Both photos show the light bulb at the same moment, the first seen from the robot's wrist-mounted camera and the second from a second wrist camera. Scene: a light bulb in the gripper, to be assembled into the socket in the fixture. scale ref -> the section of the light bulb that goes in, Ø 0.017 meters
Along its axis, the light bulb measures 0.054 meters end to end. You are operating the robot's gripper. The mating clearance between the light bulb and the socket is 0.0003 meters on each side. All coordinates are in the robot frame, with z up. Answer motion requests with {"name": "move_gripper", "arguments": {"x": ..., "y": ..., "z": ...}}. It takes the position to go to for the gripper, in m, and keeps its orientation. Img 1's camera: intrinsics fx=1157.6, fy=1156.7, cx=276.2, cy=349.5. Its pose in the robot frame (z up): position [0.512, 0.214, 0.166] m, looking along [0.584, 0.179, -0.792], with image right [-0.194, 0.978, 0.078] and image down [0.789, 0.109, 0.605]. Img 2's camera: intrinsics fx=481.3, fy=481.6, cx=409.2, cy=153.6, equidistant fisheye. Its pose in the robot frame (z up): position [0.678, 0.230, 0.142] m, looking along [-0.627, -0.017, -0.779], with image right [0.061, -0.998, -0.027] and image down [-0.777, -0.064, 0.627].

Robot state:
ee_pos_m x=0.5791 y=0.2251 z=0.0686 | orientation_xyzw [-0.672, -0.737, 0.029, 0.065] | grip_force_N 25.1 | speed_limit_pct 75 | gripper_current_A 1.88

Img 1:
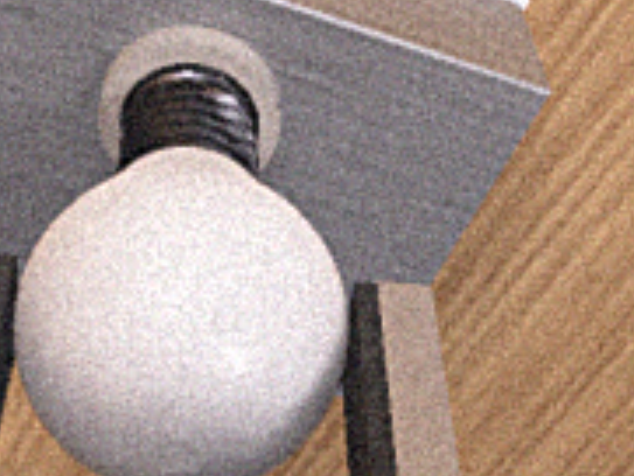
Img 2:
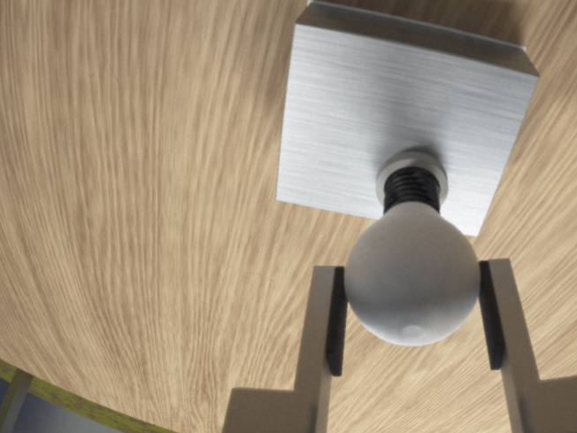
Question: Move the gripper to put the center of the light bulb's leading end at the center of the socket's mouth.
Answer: {"name": "move_gripper", "arguments": {"x": 0.5791, "y": 0.2251, "z": 0.0684}}
